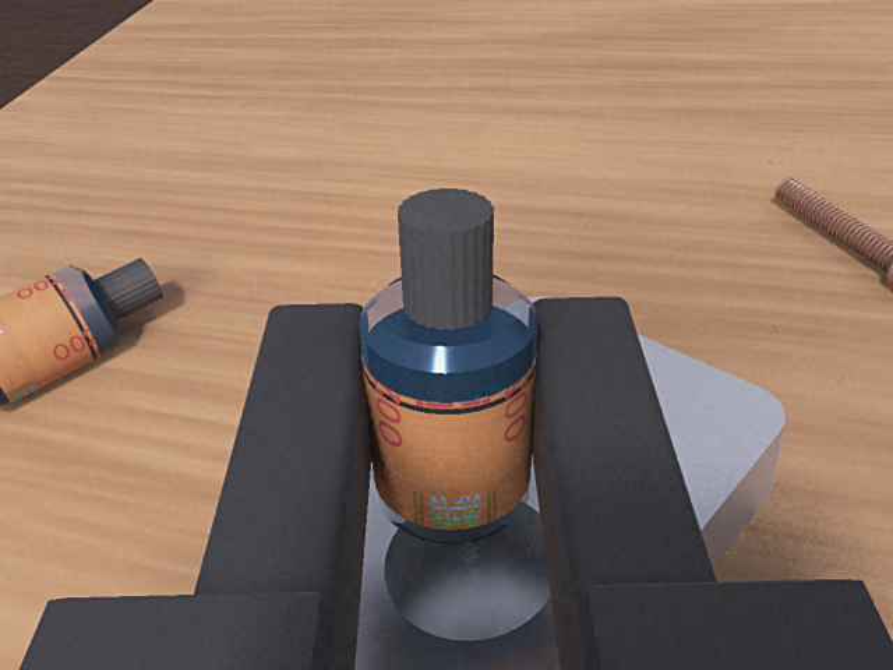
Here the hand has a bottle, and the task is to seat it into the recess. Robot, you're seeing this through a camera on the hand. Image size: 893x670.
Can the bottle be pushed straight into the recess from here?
No. Tilt the bottle's rear end 6° to the left and 4° toward the viewer, pivoting on its leading end. Then push it straight in.
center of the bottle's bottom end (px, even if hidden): (452, 494)
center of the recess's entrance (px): (471, 559)
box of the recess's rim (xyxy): [384, 490, 560, 640]
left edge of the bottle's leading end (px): (391, 500)
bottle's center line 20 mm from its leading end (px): (449, 378)
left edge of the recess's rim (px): (384, 575)
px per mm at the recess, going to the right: 7.0
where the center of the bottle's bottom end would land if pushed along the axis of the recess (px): (463, 554)
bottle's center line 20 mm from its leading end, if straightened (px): (434, 388)
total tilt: 7°
